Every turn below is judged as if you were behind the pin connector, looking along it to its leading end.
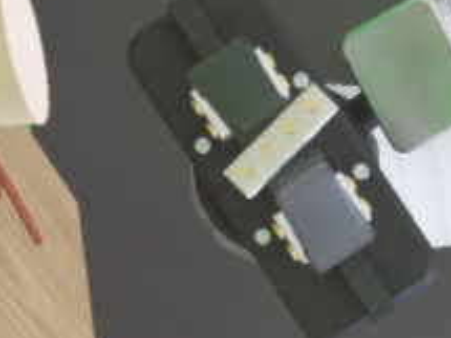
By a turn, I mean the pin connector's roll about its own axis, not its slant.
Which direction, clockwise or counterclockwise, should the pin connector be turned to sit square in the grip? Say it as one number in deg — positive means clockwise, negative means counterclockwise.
-12

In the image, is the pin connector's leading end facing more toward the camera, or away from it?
toward
